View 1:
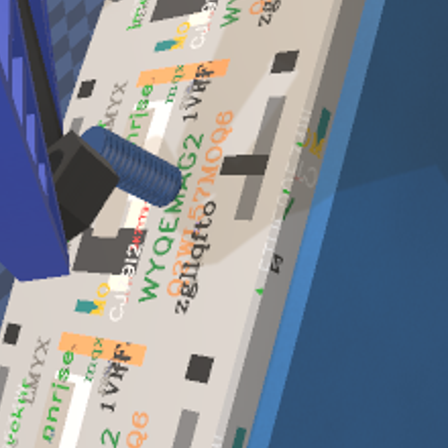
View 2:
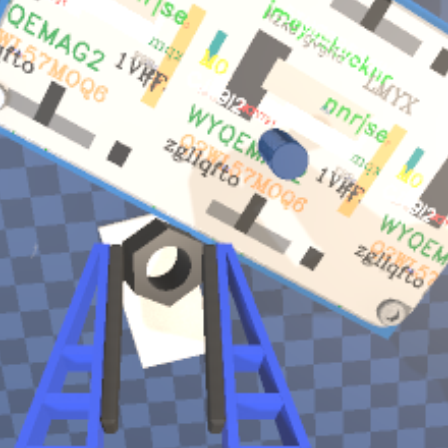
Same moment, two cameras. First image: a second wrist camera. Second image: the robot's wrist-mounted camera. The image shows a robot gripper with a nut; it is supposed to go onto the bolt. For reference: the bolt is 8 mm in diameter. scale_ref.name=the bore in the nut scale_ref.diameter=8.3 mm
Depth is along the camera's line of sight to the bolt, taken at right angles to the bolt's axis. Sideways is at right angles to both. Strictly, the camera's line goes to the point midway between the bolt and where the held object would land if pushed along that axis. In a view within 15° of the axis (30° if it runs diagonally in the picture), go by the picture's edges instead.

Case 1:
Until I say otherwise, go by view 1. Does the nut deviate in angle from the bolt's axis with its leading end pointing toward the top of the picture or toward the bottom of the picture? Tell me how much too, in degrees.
down, 14.1 deg
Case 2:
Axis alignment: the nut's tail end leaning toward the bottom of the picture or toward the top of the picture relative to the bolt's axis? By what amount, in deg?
up, 14.1 deg
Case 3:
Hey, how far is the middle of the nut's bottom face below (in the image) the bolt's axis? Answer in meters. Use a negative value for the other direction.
0.0083
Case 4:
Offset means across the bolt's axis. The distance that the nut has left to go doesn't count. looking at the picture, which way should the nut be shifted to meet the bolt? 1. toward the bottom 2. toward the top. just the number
2
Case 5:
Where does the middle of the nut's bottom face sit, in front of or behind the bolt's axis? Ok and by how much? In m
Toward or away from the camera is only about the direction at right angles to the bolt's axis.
in front, 0.0292 m
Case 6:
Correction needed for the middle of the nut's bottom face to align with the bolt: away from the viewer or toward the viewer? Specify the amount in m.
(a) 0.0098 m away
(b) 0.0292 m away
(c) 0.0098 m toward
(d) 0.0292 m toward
b
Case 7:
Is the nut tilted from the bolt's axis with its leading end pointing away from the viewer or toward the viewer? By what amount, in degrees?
toward, 14.4 deg
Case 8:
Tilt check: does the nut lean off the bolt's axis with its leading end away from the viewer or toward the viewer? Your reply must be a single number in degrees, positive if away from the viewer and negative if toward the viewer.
-14.4
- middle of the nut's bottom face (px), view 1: (79, 208)
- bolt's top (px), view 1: (88, 146)
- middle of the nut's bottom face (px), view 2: (156, 255)
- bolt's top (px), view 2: (289, 161)
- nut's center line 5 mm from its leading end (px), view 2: (165, 265)
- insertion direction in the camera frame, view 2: [0.00, -0.30, 0.95]
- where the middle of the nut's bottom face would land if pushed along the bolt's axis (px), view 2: (156, 228)
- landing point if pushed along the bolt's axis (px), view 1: (167, 248)
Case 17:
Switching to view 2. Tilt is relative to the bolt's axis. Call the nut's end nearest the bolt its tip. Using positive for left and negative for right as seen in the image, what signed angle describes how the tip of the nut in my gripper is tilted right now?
18.6°
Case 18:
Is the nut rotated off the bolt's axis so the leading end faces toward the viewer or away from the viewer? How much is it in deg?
toward, 7.6 deg
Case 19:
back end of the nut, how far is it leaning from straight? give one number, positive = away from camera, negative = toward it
+7.6°
